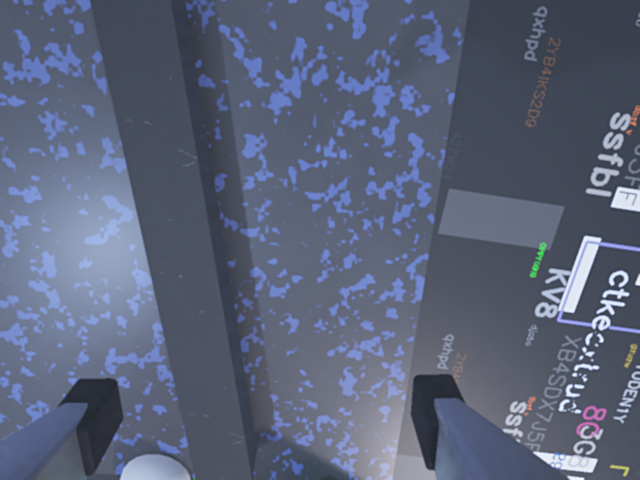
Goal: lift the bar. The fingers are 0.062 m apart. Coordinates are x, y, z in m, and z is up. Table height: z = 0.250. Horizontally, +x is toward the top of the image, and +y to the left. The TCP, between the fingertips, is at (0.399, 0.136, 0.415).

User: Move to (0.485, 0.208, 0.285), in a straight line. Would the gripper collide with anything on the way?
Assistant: No

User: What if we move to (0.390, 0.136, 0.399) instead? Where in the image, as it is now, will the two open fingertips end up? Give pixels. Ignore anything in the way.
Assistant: (150, 390) and (396, 386)
